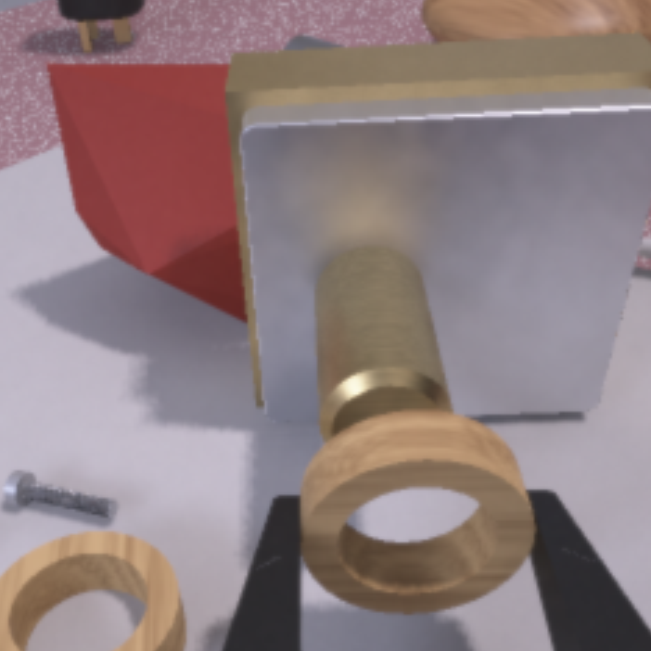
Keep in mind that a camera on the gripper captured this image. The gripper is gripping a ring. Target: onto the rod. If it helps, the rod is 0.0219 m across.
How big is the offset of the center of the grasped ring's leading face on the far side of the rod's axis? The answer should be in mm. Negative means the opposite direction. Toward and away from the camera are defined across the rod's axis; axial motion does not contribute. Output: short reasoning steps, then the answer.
Leading end at (409, 492), rod at (386, 429)
Gap along the axis ≈ 8.5 mm
Pushed straight on, it lands at (403, 455)
Its miss has a component of 28.4 px farther from the camera
Scale that way ≈ 4.49 px/mm
Offset = 28.4 / 4.49 = 6.3 mm
Answer: 6.3

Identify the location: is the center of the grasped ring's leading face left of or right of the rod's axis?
Right

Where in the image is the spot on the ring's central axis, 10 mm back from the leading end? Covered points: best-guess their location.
(416, 539)

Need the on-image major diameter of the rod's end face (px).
111 px

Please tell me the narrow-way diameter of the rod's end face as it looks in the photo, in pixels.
82 px

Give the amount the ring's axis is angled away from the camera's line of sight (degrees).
46 degrees

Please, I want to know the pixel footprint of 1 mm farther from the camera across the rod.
4.6

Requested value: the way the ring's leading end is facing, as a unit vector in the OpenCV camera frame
[0.00, -0.67, 0.75]

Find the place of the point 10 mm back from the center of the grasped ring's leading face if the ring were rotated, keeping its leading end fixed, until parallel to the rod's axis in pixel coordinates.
(416, 539)

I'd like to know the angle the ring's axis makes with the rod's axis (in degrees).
0 degrees
